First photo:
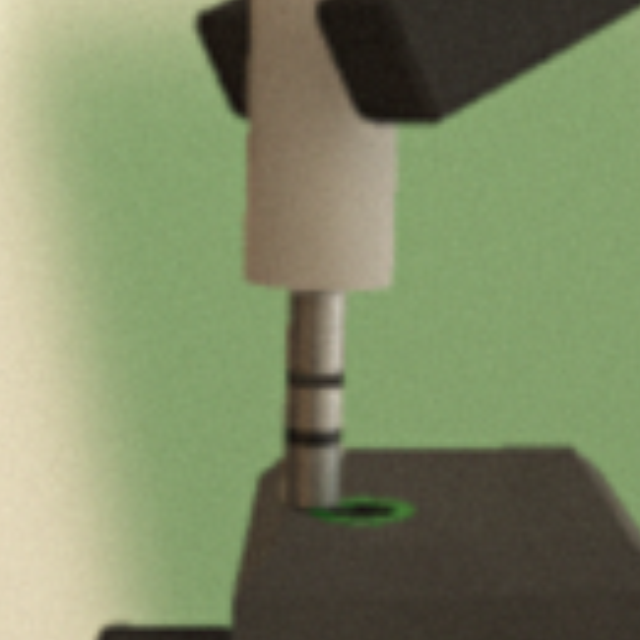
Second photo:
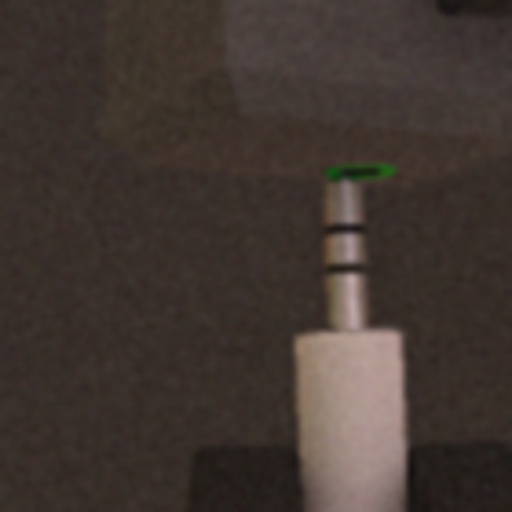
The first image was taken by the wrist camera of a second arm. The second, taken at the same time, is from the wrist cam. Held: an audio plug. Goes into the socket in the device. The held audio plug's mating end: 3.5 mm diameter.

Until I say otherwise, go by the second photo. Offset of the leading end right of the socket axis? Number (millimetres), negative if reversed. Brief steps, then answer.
Leading end at (341, 180), socket at (359, 171)
Gap along the axis ≈ 0.2 mm
Pushed straight in, it lands at (341, 178)
Its miss has a component of 18.6 px left
Scale that way ≈ 11.41 px/mm
Offset = 18.6 / 11.41 = 1.6 mm
So: -1.6

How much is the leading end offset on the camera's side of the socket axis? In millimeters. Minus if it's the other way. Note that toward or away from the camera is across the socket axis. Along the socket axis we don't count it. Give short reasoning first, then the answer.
The second photo: leading end at (341, 180), socket at (359, 171)
The first photo: leading end at (309, 508), socket at (361, 511)
Let g be the gap along the axis, d the offset away from the second photo's camera, and s the offset to the right in the second photo
s ≈ -1.6 mm
In the second photo it looks 0.7 mm out along the axis: 0.98 g + 0.2 d = 0.7
In the first photo it looks -3.1 mm across the axis (right is positive): -0.86 d + 0.52 s = -3.1
Solving: g = 0.2 mm, d = 2.6 mm
So: -2.6

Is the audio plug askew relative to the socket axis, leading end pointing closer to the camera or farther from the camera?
farther

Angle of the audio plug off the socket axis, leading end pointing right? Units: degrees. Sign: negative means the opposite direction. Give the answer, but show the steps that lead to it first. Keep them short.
Leading end at (341, 180)
20 mm back along its center line: (351, 405)
If it were straight, that would be at (346, 405)
The difference has a component of 4.8 px right
At about 11.74 px/mm, that's 4.8 / 11.74 = 0.4 mm
Its tail end leans asin(0.4 / 20) = 1° that way, so its leading end points left
So: -1

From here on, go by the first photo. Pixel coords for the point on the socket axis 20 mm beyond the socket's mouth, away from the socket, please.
(361, 184)

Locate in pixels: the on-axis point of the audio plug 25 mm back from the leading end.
(323, 98)

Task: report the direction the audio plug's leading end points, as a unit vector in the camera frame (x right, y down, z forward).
[-0.03, 0.99, -0.12]

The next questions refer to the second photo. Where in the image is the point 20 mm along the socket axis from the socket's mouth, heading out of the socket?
(365, 402)

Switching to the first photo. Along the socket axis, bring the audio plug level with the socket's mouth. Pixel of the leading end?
(310, 511)
